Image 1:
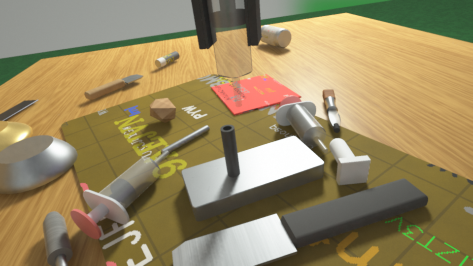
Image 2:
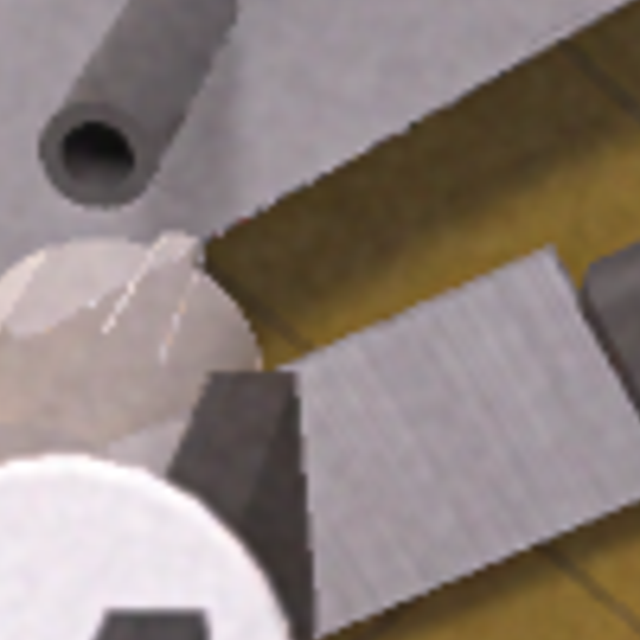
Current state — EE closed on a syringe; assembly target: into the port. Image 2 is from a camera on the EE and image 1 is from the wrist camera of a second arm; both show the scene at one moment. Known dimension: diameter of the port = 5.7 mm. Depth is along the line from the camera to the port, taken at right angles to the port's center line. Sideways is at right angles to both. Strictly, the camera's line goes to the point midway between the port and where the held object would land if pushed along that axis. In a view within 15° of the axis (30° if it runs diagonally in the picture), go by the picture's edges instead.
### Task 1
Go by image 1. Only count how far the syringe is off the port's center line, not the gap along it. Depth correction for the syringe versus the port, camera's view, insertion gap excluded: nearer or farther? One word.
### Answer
farther
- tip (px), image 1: (238, 105)
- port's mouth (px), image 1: (227, 128)
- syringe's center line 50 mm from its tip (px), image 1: (228, 14)
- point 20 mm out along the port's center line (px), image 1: (223, 98)
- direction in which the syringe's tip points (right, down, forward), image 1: [0.11, 0.86, 0.50]
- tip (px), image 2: (178, 255)
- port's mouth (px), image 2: (97, 156)
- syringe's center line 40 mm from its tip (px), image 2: (44, 516)
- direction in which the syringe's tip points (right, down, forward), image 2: [0.00, -0.43, 0.90]
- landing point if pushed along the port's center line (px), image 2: (218, 172)
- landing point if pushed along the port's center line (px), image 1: (241, 129)

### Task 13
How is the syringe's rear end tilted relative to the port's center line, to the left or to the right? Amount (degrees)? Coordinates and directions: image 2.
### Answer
left, 0.6°
